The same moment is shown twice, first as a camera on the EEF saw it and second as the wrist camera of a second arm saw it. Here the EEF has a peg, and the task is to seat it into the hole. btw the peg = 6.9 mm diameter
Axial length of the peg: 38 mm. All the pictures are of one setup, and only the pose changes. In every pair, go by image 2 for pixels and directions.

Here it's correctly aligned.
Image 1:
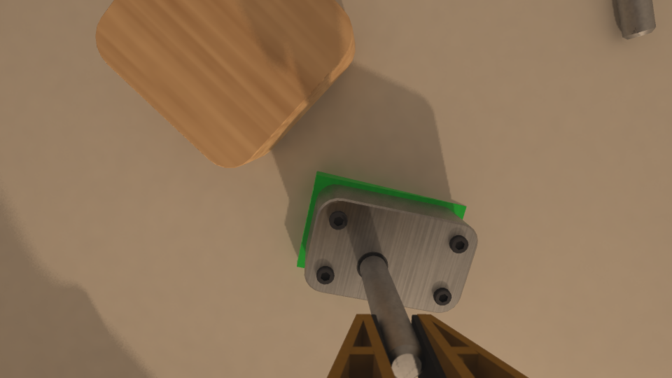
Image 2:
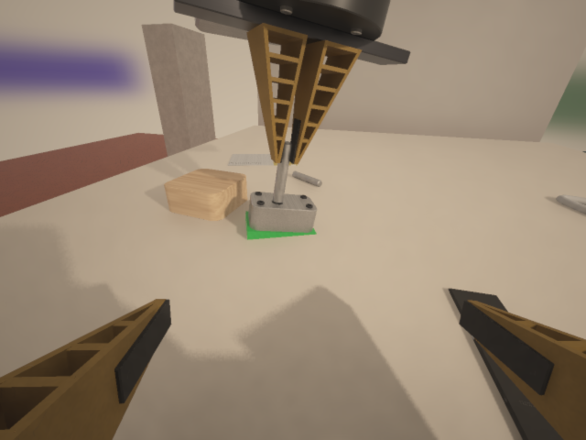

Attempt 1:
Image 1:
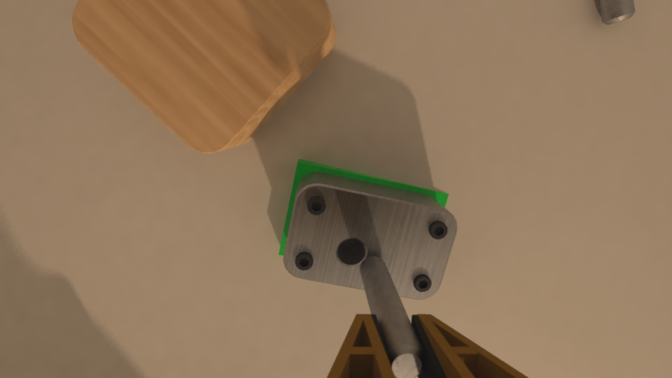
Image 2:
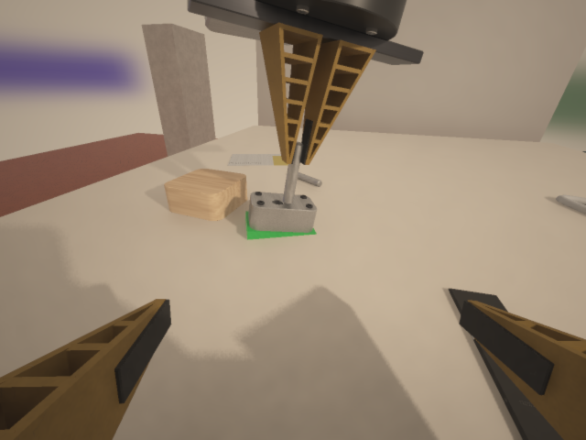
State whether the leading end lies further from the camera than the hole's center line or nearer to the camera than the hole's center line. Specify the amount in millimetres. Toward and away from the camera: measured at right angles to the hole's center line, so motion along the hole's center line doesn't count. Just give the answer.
Nearer, 1.0 mm

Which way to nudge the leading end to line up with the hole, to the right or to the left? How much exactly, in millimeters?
Left, 6.4 mm

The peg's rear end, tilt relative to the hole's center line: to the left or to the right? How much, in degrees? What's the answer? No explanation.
0 deg

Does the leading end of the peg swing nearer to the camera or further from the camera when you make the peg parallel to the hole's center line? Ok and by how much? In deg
0 deg
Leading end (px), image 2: (287, 202)

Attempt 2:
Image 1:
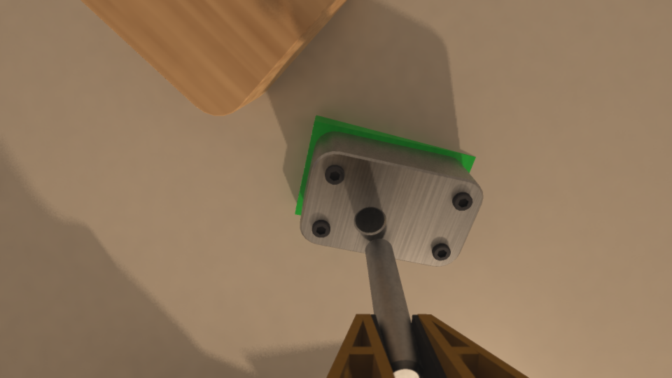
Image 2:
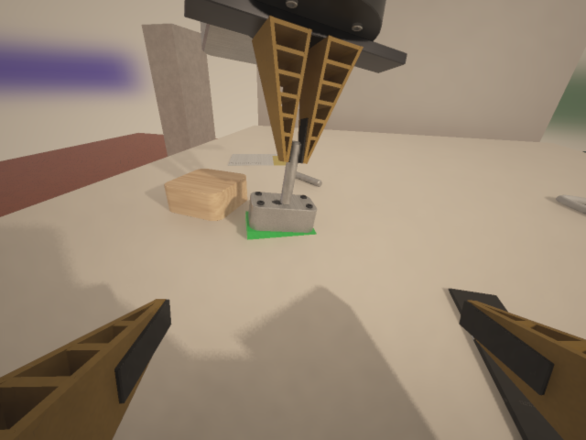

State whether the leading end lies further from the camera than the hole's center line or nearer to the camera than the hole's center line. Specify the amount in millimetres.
Nearer, 5.1 mm

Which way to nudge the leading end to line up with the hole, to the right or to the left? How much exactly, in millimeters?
Left, 5.0 mm

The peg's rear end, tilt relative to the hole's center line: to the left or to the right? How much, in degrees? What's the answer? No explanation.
0 deg

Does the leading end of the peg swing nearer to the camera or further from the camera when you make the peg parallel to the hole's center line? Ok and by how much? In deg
0 deg
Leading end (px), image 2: (285, 203)

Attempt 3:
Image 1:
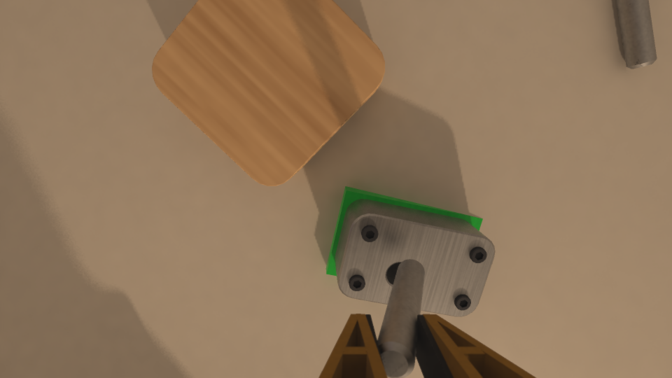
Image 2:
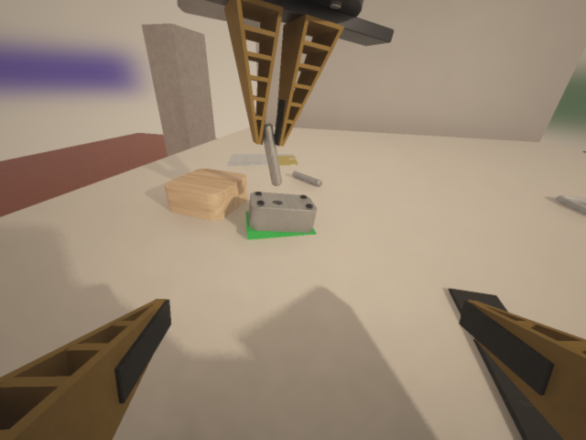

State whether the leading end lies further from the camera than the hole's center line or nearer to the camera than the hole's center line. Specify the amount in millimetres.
Further, 5.8 mm

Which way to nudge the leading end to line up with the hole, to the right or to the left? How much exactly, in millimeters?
Right, 1.9 mm

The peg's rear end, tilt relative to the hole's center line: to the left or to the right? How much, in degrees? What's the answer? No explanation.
Left, 17 deg

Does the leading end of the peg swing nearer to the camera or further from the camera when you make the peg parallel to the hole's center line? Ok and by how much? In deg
Nearer, 7 deg
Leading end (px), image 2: (277, 184)
